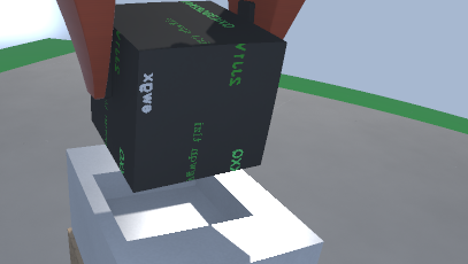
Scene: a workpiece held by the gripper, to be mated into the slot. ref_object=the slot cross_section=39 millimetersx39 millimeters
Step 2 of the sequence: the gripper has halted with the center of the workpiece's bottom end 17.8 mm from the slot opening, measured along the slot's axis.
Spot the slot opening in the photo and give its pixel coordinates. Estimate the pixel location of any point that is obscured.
[168, 194]
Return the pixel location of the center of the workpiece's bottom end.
[171, 141]
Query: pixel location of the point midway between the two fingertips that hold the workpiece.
[177, 89]
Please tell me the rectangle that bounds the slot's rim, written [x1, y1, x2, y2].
[92, 160, 254, 241]
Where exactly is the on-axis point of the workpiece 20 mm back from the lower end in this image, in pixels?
[177, 79]
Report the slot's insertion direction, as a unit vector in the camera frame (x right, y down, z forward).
[-0.04, 0.90, 0.44]
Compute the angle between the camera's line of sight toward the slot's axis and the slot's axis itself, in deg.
60
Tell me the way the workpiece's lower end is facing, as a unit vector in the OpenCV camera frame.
[-0.07, 0.81, 0.58]
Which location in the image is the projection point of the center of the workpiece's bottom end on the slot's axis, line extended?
[170, 141]
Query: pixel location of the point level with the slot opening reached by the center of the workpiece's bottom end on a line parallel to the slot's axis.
[168, 193]
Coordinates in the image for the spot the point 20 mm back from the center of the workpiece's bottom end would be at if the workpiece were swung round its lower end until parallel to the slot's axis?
[174, 75]
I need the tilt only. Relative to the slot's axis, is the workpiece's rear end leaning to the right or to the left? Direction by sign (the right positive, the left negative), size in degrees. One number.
2
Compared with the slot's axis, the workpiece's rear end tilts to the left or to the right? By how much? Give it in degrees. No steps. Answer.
2° right
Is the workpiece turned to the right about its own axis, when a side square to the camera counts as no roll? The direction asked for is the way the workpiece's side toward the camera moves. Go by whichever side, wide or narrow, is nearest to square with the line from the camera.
yes
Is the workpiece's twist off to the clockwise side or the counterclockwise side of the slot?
counterclockwise
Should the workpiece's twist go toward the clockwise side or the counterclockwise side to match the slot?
clockwise
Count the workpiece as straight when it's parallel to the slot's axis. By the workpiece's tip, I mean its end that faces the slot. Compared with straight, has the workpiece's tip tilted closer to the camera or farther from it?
Farther from the camera.
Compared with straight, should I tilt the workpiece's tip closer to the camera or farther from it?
Closer to the camera.
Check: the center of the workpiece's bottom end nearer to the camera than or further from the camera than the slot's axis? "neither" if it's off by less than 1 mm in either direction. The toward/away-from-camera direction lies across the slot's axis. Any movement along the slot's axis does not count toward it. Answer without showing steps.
neither
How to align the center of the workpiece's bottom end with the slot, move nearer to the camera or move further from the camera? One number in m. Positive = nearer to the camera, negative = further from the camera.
0.000
